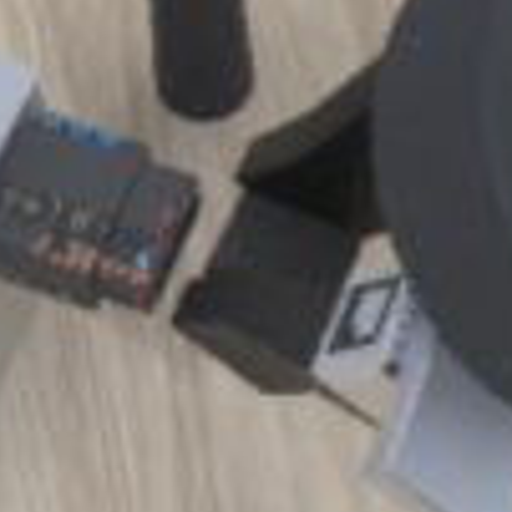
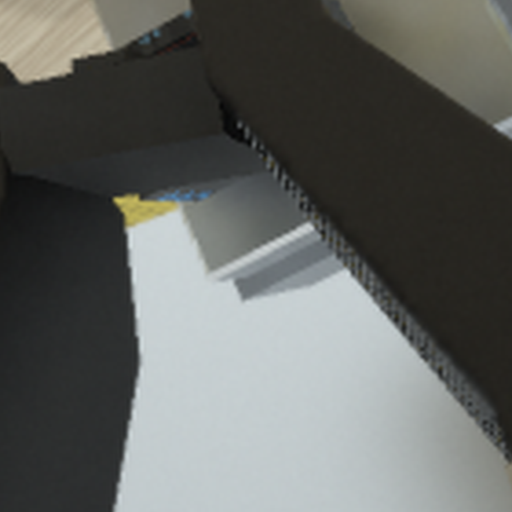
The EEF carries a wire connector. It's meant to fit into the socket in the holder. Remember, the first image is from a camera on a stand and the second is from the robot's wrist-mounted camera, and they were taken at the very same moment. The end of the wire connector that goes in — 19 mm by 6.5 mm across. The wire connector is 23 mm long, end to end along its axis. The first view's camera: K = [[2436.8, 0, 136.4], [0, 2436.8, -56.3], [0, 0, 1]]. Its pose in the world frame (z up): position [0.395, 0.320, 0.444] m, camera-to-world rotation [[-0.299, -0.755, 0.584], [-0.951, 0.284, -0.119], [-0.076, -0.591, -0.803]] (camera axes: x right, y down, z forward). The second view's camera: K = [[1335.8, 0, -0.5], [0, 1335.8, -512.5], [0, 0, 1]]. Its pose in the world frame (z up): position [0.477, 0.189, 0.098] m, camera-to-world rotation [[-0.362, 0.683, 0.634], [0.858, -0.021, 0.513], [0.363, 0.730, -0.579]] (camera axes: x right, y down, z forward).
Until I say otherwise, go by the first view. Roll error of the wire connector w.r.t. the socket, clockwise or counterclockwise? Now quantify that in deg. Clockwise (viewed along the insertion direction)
Clockwise, 16°

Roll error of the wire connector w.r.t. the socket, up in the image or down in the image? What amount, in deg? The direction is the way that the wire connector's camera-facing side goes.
Up, 16°

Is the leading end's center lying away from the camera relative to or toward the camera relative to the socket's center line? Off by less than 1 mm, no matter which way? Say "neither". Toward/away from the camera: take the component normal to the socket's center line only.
Toward

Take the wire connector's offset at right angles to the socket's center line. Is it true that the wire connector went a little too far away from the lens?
No

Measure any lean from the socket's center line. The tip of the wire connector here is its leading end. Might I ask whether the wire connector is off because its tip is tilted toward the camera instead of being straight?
Yes

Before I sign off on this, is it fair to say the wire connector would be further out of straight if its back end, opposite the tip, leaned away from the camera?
Yes

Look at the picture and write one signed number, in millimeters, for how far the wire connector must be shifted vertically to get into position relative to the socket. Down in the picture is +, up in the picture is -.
+4 mm

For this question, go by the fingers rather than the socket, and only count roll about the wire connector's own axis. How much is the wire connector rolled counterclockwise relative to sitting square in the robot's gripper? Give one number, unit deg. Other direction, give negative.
-16
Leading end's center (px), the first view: (220, 238)
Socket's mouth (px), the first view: (176, 246)
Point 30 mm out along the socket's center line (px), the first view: (336, 300)
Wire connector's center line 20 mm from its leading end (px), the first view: (329, 280)
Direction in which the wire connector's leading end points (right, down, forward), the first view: [-0.92, -0.33, 0.20]
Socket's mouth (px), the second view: (187, 71)
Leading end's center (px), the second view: (197, 147)
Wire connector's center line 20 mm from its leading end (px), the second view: (117, 115)
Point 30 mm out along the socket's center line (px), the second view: (85, 44)
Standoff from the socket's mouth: 9 mm
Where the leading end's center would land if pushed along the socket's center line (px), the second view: (222, 149)
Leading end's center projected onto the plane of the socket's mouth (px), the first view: (173, 222)
